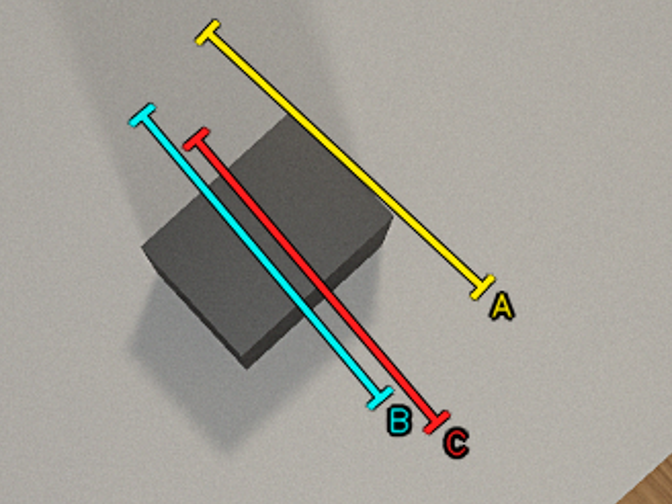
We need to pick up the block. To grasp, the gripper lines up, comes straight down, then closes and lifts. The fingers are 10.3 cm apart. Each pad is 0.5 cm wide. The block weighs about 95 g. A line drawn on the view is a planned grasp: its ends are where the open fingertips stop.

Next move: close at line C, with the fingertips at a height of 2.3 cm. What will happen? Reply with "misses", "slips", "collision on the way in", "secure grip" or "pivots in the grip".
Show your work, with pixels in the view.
Open fingertips: [196, 139] and [436, 422]
Way in: clear.
The fingers overlap it by 2.8 cm from their tips.
Width at the pads: 3.8 cm
Once gripped, the pads press on it head-on.
Weight: about 95 g
Center of mass: [268, 246], 0.4 cm horizontally from the middle of where it's gripped
The pads can hold that.
Answer: secure grip
